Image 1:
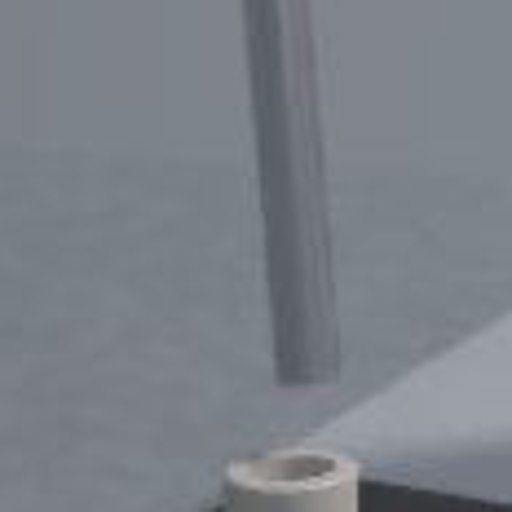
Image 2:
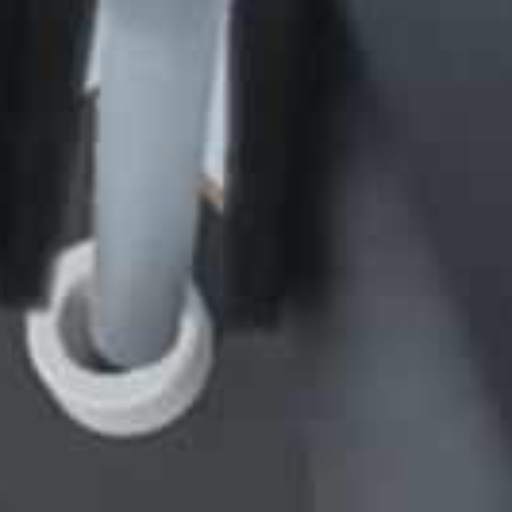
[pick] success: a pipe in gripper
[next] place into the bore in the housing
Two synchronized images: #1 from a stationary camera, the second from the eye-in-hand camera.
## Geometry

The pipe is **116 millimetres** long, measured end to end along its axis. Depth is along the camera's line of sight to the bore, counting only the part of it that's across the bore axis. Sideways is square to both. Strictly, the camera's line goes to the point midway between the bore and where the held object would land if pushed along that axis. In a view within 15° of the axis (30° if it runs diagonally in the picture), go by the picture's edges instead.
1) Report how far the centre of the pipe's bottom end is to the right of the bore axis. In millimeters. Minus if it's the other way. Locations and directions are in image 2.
1.3
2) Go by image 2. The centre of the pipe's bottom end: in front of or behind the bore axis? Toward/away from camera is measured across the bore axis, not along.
In front
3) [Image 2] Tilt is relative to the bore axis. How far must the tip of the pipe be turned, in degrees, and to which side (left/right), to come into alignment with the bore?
10.9 degrees, right
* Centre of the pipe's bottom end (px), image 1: [310, 382]
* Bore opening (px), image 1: [290, 467]
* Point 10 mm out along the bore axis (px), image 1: [290, 368]
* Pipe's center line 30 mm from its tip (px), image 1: [283, 82]
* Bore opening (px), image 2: [112, 318]
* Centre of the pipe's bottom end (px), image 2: [136, 323]
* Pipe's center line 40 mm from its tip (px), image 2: [157, 73]
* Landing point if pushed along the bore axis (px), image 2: [154, 356]
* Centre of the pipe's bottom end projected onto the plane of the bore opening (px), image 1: [311, 454]
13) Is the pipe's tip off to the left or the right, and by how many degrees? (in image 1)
The right, 4.8°
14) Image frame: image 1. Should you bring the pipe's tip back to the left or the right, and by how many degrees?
The left, 4.8°
